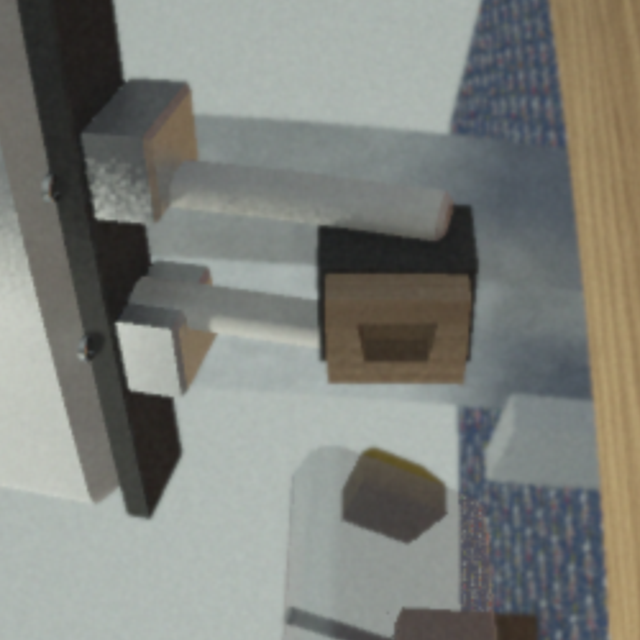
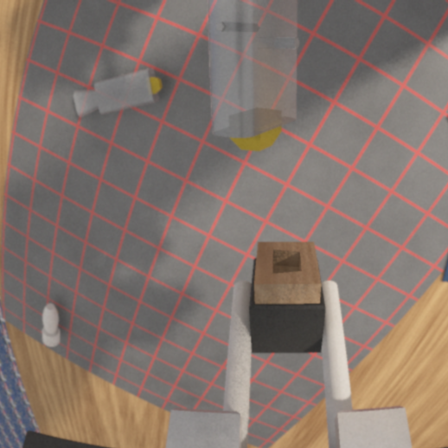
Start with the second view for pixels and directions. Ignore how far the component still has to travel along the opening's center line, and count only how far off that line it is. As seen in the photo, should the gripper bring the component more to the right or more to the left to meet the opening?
It should bring it more to the right.
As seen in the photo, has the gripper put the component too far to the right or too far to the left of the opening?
It has put it too far to the left.
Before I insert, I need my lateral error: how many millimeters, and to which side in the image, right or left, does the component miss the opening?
7 mm, left
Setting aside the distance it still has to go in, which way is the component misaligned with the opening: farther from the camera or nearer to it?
Nearer
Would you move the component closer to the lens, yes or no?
No
